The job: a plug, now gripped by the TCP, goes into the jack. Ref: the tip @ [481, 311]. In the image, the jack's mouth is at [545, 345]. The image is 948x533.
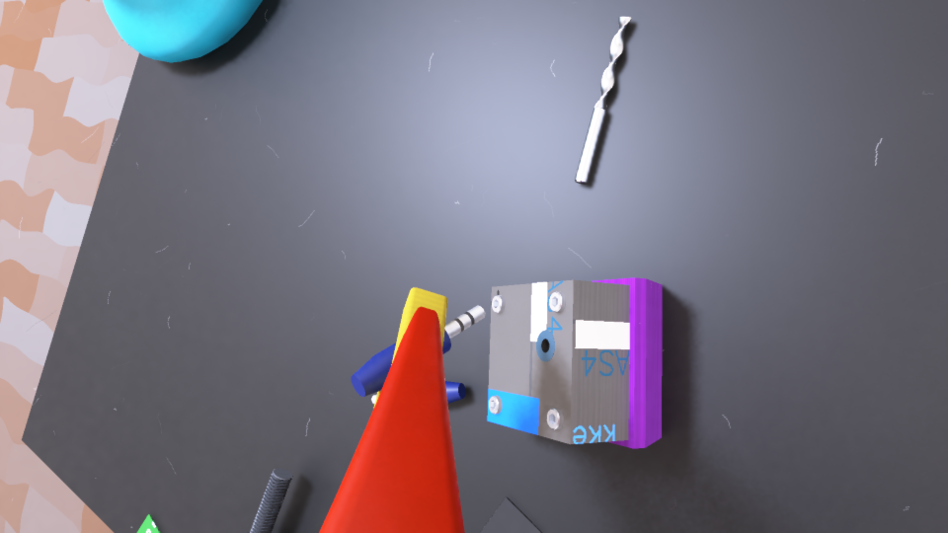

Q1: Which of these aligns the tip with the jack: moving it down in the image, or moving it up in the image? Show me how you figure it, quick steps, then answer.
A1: Tip at [481, 311], jack at [545, 345]
Gap along the axis ≈ 21.2 mm
Pushed straight in, it lands at [550, 314]
Its miss has a component of 31.2 px up in the image
Scale that way ≈ 3.76 px/mm
Offset = 31.2 / 3.76 = 8.3 mm
So: Down

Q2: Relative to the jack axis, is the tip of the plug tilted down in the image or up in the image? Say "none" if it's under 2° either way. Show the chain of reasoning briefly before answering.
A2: Tip at [481, 311]
30 mm back along its center line: [385, 369]
If it were straight, that would be at [367, 304]
The difference has a component of 63.6 px down in the image
At about 4.5 px/mm, that's 63.6 / 4.5 = 14.1 mm
Its rear end leans asin(14.1 / 30) = 28° that way, so its tip points up in the image
So: Up

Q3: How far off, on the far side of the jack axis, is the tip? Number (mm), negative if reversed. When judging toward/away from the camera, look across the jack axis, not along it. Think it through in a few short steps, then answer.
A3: Tip at [481, 311], jack at [545, 345]
Gap along the axis ≈ 21.2 mm
Pushed straight in, it lands at [550, 314]
Its miss has a component of 4.2 px closer to the camera
Scale that way ≈ 2.23 px/mm
Offset = 4.2 / 2.23 = 1.9 mm
So: -1.9

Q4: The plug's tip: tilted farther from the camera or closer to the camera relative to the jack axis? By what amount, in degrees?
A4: Farther, 8°

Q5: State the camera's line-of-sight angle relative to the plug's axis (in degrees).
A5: 56°

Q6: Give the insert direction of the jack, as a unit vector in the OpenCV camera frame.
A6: [0.87, 0.08, 0.49]

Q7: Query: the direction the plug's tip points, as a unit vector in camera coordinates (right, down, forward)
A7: [0.72, -0.39, 0.58]

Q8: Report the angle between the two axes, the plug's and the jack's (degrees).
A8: 29°
